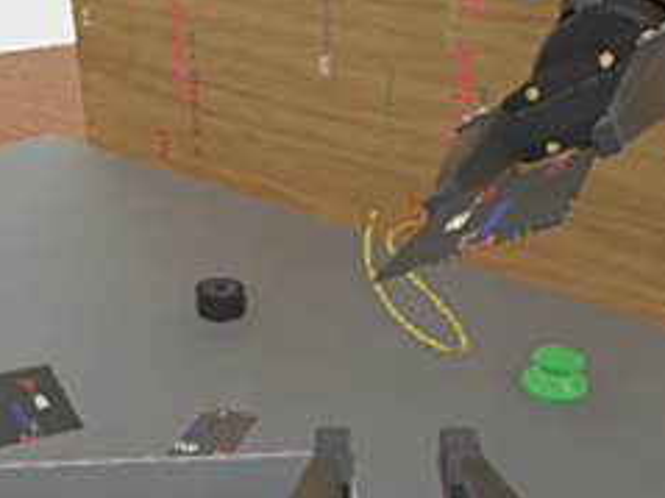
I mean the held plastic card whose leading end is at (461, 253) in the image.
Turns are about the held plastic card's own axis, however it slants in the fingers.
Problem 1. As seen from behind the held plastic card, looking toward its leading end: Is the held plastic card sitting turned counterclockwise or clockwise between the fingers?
Counterclockwise
